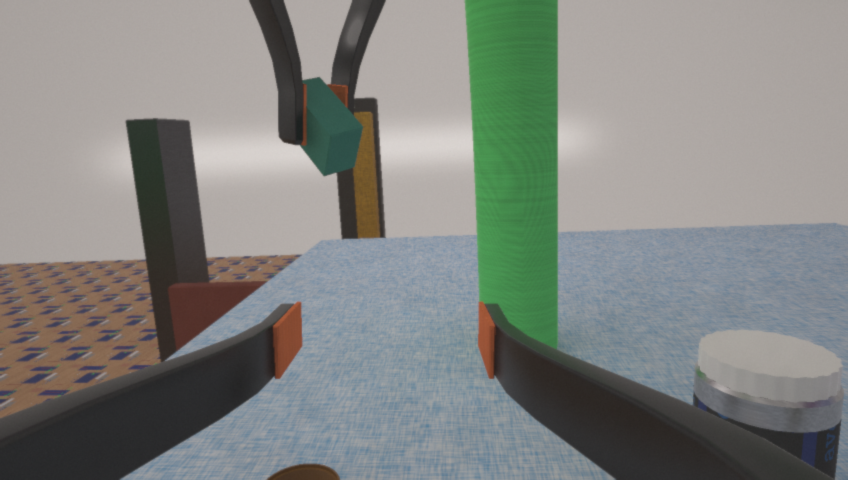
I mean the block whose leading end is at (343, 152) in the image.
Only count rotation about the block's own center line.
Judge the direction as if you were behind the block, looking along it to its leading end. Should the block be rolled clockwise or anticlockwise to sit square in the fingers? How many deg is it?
anticlockwise, 15°
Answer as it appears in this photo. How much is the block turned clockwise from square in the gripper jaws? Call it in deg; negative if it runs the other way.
-15
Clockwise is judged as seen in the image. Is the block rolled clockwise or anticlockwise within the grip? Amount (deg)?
anticlockwise, 15°
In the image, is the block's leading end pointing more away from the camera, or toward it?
toward
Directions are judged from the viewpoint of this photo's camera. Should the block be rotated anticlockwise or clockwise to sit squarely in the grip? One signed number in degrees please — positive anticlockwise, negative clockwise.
-15
